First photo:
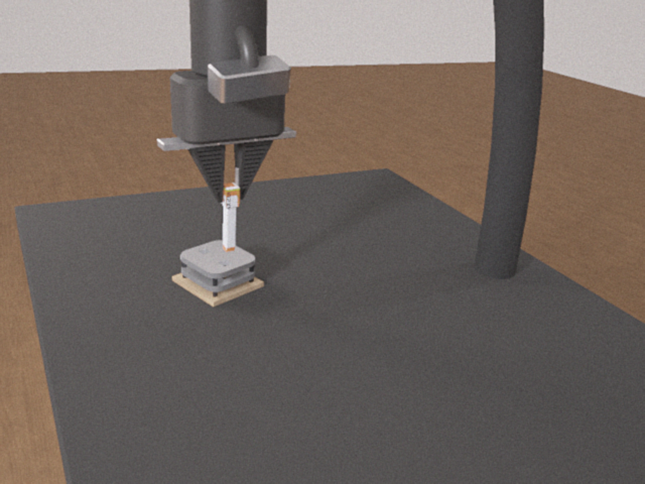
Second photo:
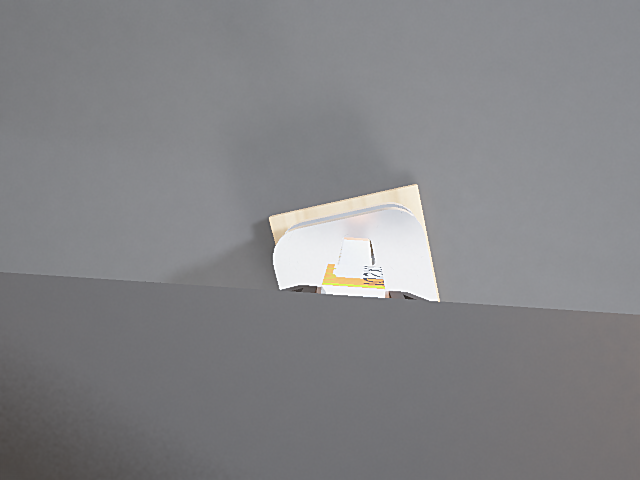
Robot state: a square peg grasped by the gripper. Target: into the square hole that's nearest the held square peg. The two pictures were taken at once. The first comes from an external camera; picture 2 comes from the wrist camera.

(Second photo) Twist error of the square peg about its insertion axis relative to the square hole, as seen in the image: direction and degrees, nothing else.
clockwise 16°
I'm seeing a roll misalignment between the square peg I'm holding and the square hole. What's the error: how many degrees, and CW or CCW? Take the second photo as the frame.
16° CW
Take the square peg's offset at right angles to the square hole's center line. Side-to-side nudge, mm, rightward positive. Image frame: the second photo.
1 mm
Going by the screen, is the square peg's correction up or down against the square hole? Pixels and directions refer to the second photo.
The correction is down on the screen.
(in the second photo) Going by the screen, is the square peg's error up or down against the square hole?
The error is up on the screen.
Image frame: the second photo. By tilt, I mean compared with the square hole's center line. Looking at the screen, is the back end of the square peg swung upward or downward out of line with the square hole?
upward
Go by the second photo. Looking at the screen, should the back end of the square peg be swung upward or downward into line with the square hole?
downward
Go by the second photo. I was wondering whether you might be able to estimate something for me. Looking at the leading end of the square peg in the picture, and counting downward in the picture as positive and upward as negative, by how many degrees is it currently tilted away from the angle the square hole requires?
+2°
